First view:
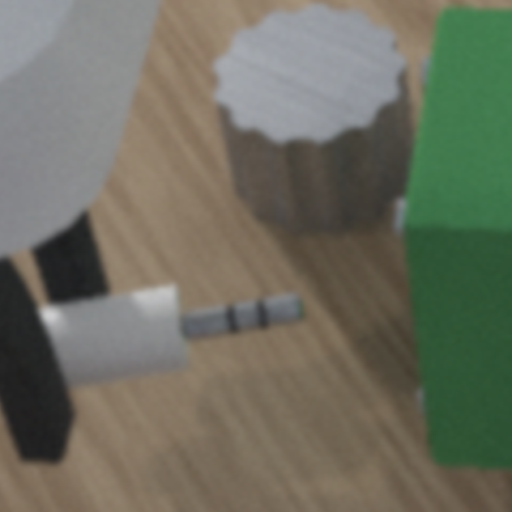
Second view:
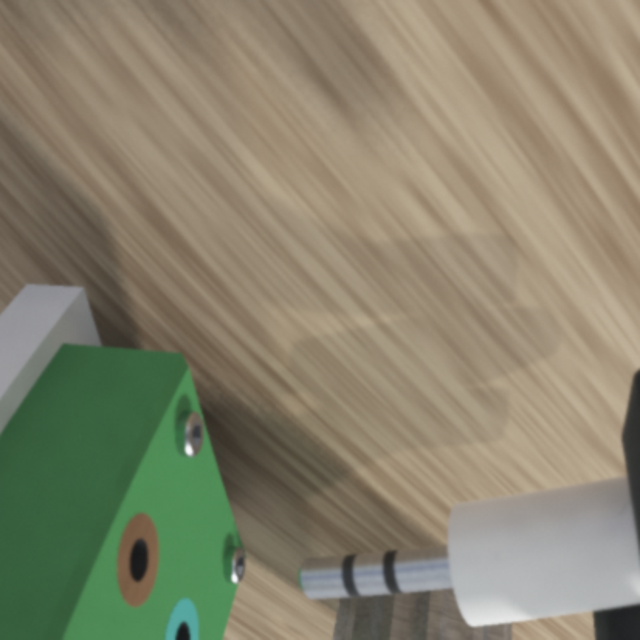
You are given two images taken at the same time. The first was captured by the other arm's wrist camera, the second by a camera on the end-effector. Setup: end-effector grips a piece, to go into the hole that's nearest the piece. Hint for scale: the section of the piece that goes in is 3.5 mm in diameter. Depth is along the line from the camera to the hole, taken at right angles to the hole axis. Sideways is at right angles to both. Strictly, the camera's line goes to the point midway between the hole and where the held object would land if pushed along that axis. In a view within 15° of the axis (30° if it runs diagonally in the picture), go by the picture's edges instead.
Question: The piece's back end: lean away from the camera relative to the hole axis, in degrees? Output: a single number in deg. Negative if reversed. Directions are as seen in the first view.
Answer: -10.7

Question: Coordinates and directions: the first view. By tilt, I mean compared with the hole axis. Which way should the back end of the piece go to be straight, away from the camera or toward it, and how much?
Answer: Away from the camera, 10.7 degrees.

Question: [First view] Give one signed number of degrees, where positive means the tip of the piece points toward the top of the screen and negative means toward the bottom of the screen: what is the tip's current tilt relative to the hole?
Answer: 12.7

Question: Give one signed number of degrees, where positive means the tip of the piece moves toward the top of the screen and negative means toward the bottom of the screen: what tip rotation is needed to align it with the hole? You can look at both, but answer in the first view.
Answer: -12.7

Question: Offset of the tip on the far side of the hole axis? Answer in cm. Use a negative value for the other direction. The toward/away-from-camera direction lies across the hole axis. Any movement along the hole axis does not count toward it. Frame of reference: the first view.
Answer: 0.20

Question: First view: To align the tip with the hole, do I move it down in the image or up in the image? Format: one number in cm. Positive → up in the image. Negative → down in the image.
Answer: -0.04
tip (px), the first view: [302, 307]
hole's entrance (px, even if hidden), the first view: [424, 317]
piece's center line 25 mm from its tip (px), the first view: [86, 344]
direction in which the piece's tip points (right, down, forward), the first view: [0.98, -0.17, 0.07]
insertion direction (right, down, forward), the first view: [0.99, 0.05, -0.13]
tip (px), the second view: [304, 579]
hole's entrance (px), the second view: [138, 560]
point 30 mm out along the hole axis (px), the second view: [494, 595]
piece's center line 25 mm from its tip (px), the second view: [608, 543]
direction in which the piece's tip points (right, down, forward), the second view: [-0.97, 0.21, 0.16]
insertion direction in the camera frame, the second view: [-1.00, -0.03, 0.00]
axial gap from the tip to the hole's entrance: 1.44 cm
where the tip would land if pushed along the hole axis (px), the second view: [148, 558]
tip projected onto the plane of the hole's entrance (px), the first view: [426, 314]

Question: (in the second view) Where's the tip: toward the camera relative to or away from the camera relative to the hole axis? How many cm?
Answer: away, 0.20 cm

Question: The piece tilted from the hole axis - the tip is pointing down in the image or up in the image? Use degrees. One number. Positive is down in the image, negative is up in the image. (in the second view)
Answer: 8.5

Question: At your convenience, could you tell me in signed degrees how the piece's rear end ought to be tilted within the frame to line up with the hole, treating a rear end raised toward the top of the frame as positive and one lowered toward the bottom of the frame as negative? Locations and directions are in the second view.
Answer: -8.5°
